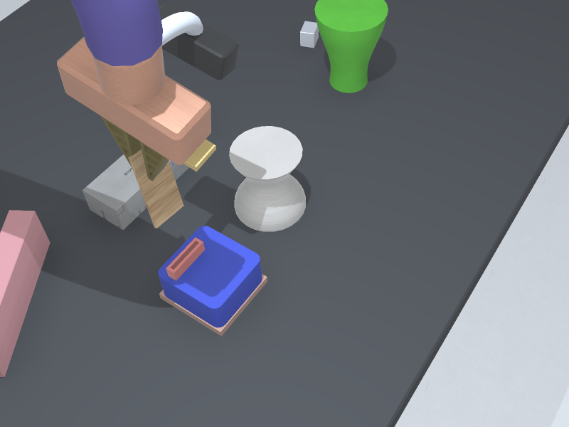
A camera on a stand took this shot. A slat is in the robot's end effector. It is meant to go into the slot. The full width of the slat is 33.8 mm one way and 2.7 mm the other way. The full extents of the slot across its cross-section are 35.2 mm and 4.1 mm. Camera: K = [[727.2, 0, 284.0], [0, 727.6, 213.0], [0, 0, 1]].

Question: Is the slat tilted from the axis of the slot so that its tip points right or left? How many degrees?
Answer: right, 4°
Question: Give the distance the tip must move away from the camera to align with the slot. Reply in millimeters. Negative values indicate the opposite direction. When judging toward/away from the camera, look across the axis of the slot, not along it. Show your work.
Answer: Tip at [169, 216], slot at [184, 254]
Gap along the axis ≈ 49.3 mm
Pushed straight in, it lands at [178, 251]
Its miss has a component of 4.8 px away from the camera
Scale that way ≈ 0.9 px/mm
Offset = 4.8 / 0.9 = 5.3 mm
Final answer: -5.3
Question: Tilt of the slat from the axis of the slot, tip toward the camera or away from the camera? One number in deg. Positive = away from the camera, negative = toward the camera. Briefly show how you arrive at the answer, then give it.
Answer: If it were straight, the slat would be seen about 40° from end-on
It's seen about 58° from end-on
Its tail end leans 58 - 40 = 18° away from the camera, so its tip points toward the camera
Final answer: -18
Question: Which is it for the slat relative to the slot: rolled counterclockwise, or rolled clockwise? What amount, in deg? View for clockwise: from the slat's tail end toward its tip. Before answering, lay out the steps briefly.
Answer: Across its tip, its midline runs from [155, 228] to [182, 205]
Matched to the slot, that would run from [155, 228] to [183, 205]
So it's rolled about 1° counterclockwise
Final answer: counterclockwise, 1°
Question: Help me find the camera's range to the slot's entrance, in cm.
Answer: 64.8 cm
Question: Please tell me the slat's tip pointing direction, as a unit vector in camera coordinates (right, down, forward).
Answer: [0.20, 0.80, 0.56]
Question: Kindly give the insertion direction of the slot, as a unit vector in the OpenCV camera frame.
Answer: [0.04, 0.63, 0.78]
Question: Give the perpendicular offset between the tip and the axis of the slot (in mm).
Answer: 7.0 mm
